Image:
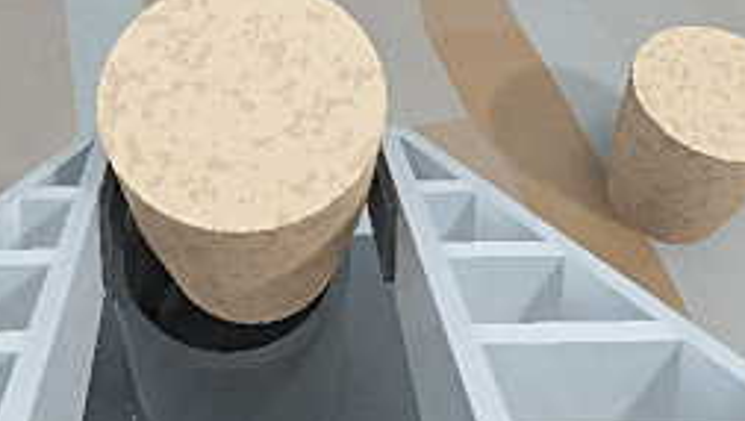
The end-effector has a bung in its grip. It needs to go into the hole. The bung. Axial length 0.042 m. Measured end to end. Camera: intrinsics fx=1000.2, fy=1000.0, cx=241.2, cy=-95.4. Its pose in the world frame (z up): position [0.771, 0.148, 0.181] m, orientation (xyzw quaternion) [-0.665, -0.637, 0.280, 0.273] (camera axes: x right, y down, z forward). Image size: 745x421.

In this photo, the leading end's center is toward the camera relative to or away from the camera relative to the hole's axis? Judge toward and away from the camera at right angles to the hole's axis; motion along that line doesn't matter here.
Toward

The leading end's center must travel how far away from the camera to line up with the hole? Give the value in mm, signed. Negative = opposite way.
0.9
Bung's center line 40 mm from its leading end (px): (241, 98)
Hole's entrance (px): (228, 244)
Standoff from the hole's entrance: 5.0 mm
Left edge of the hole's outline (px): (121, 250)

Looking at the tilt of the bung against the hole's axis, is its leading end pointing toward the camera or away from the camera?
Away

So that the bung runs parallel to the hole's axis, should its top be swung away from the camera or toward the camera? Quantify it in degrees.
Away, 5°
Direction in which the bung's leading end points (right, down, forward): [0.04, 0.65, 0.76]
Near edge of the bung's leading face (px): (258, 323)
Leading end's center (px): (252, 232)

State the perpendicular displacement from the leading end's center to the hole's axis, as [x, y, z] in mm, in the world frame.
[-0.8, -3.8, 0.0]

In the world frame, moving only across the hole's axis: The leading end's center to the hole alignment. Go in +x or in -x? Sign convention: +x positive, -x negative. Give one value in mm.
-0.8

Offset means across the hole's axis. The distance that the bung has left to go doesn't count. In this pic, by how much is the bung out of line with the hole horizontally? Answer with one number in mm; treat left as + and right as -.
-3.8 mm

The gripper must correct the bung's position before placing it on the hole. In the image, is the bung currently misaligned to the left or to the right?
To the right
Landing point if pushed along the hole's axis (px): (253, 248)
